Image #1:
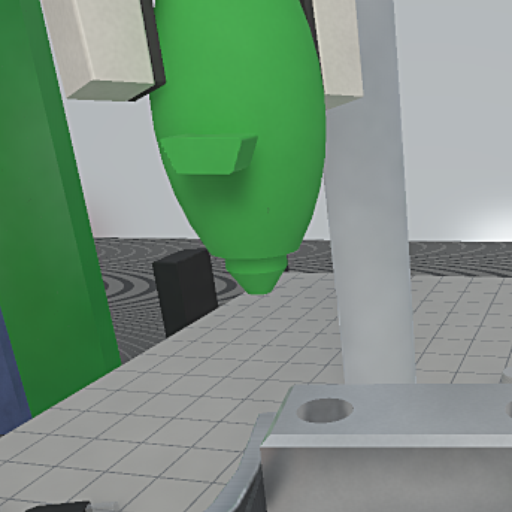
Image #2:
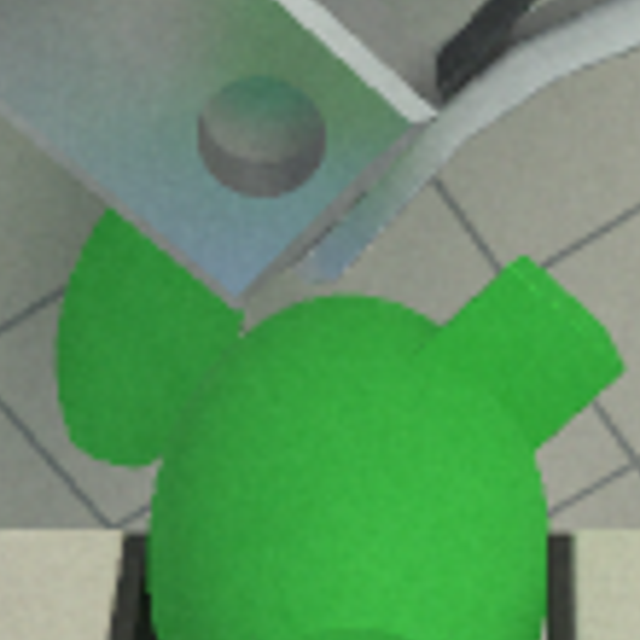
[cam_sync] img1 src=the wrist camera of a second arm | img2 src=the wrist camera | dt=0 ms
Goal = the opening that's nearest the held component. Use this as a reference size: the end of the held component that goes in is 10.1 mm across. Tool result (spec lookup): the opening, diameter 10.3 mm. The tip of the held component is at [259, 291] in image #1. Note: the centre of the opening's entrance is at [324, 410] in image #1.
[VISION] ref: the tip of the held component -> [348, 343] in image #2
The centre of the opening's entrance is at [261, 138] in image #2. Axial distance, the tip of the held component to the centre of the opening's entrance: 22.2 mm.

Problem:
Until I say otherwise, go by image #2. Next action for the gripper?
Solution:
Move the held component 7 mm left and 7 mm towards the camera. Then push it straight in.
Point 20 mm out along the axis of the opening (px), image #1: [317, 304]
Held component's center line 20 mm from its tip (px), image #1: [247, 170]
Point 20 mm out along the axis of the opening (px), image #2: [254, 242]
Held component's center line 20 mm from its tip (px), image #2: [349, 475]
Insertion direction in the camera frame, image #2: [-0.06, -0.54, 0.84]
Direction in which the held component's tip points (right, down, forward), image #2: [-0.06, -0.54, 0.84]
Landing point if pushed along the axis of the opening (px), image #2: [347, 221]
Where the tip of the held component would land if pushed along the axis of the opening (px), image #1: [271, 409]
